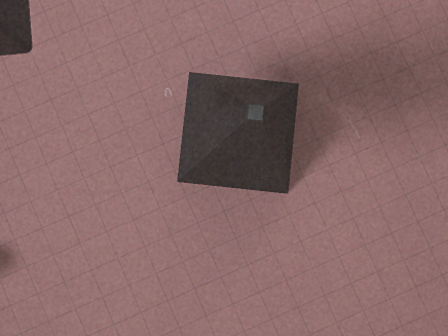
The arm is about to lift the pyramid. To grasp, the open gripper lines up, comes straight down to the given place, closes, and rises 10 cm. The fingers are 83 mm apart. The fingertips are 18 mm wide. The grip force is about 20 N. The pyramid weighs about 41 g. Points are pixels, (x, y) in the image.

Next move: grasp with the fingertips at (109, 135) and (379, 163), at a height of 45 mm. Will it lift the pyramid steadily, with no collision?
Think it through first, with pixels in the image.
Way in: clear.
The fingers overlap it by 23 mm from their tips.
Width at the pads: 16 mm
Once gripped, the pads press on it about 15° from head-on.
Weight: about 41 g
Center of mass: (241, 128), 4 mm horizontally from the middle of where it's gripped
The pads can hold that.
Answer: Yes.
